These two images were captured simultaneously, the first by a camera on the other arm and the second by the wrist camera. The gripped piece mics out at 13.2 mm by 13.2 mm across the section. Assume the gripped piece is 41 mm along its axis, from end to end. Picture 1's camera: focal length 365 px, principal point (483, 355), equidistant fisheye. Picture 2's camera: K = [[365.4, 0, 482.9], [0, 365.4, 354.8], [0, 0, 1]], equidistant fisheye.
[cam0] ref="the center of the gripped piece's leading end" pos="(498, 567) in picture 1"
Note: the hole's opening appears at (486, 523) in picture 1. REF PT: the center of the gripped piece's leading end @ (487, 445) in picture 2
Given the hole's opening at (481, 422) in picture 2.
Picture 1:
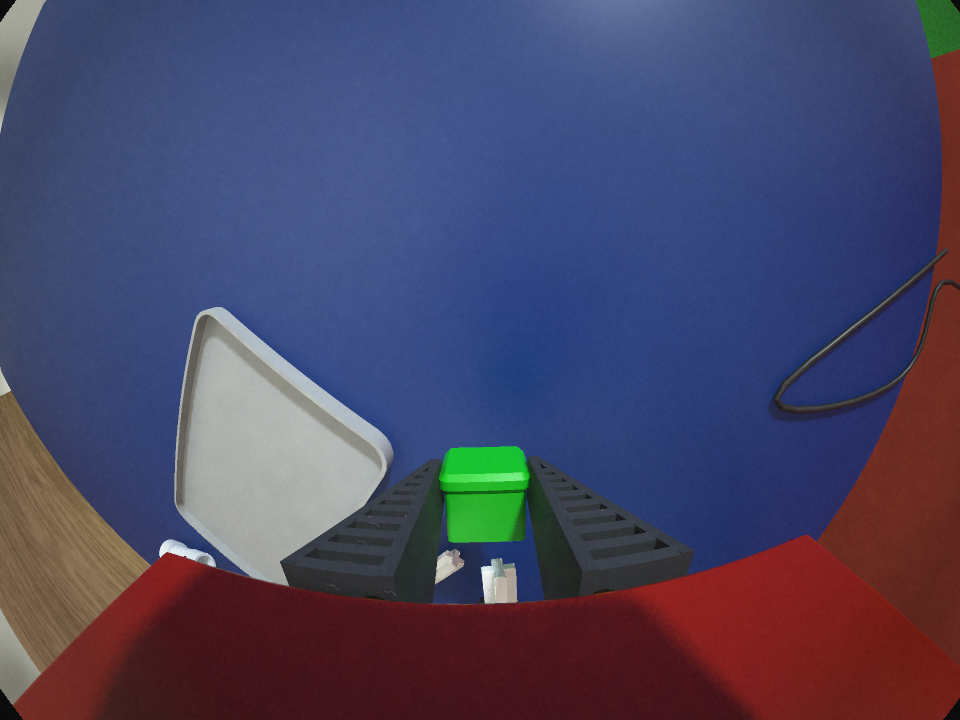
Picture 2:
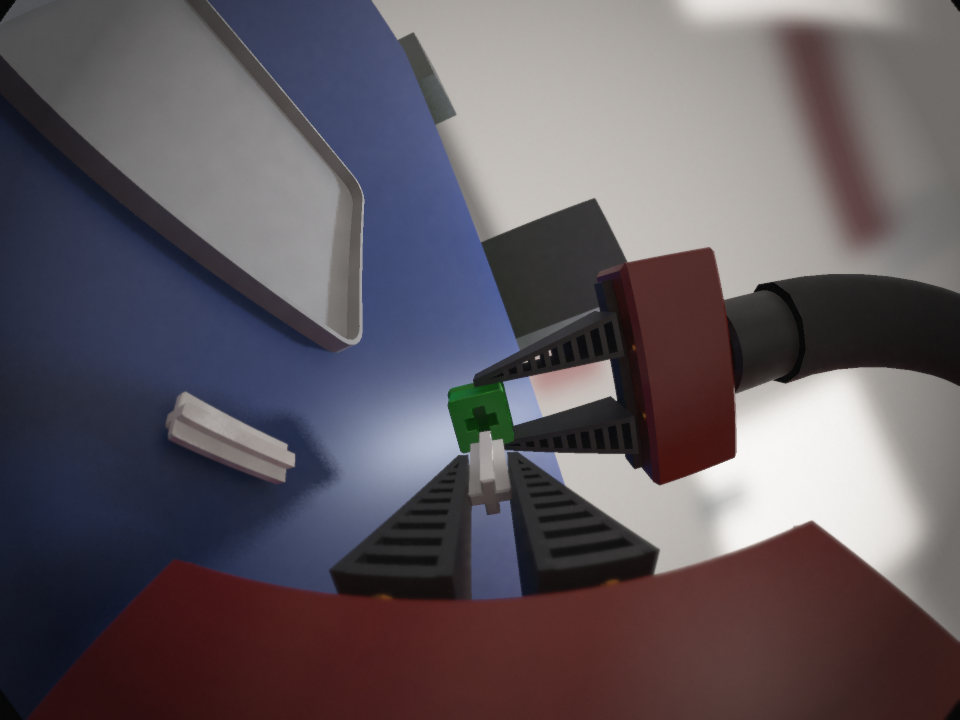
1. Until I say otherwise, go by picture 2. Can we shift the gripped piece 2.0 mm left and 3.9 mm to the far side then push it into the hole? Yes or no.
No. That move goes the wrong way. Tilt the gripped piece's tail end 3° to the near side, pivoting on its leading end. Turn it 5° counterclockwise, as seen from its tail end. Move the gripped piece 2.0 mm left and 3.9 mm to the near side. Then push it straight in.
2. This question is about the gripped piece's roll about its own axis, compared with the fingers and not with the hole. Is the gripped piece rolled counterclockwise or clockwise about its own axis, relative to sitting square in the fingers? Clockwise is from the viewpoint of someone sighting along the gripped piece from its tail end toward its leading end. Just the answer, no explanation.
Counterclockwise
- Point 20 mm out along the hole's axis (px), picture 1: (487, 564)
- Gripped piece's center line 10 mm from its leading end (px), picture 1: (499, 585)
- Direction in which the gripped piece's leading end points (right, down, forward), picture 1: [-0.07, -0.99, -0.10]
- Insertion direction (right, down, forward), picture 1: [-0.03, -1.00, -0.08]
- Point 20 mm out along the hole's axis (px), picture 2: (481, 436)
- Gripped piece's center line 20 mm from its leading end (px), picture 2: (488, 467)
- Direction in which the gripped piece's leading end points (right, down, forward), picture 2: [-0.01, -0.16, 0.99]
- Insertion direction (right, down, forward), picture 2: [-0.02, -0.11, 0.99]
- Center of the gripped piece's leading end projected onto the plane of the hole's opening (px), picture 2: (486, 430)
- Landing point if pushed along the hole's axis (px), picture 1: (497, 524)
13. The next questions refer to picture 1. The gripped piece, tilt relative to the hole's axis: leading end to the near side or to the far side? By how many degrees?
1° to the near side
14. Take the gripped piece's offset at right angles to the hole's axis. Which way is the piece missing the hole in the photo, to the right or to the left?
It's missing it to the right.
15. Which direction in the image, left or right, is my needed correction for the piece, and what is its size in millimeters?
Left, 4.2 mm
